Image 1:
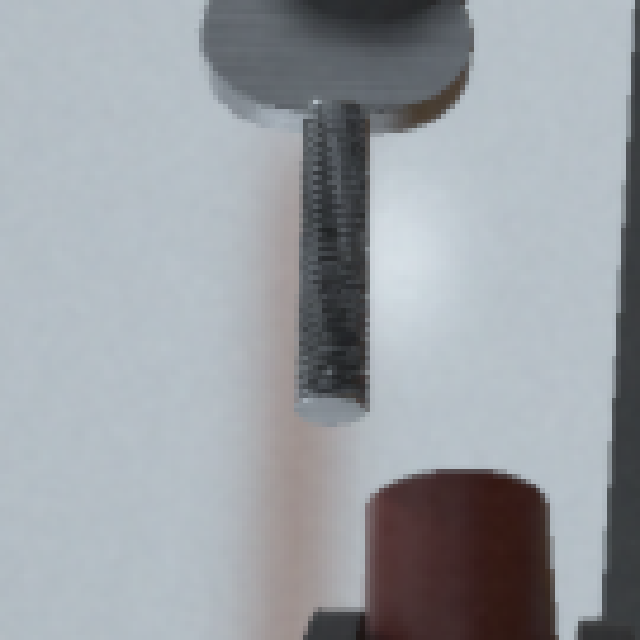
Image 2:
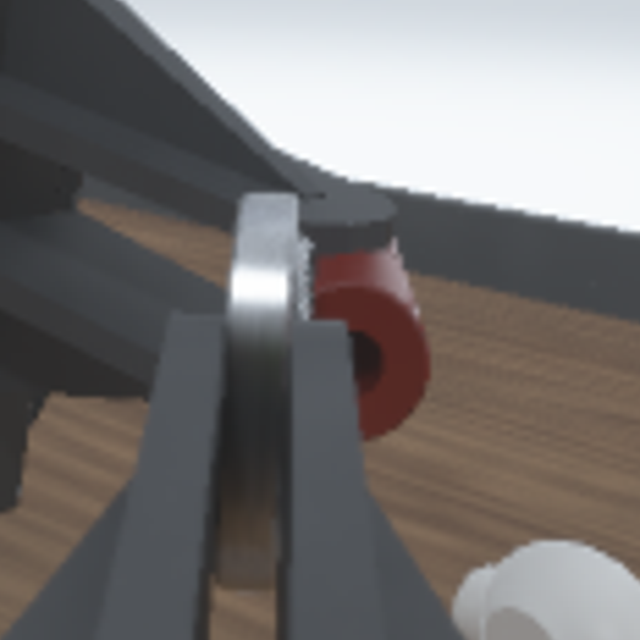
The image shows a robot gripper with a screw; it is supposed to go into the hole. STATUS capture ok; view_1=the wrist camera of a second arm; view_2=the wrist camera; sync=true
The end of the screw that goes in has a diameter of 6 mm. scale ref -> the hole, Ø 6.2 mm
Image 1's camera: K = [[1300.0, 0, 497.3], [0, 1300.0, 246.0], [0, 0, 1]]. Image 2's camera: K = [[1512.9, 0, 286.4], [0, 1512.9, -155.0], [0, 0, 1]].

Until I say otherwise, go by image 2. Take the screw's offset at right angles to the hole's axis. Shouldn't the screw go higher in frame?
No
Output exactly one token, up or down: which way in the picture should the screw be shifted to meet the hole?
down
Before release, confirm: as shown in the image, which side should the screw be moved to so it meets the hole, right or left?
Right
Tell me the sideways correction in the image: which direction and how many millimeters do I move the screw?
Right, 6 mm
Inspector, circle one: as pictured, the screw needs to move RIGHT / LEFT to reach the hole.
Right
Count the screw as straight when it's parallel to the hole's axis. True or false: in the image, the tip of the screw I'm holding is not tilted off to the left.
True
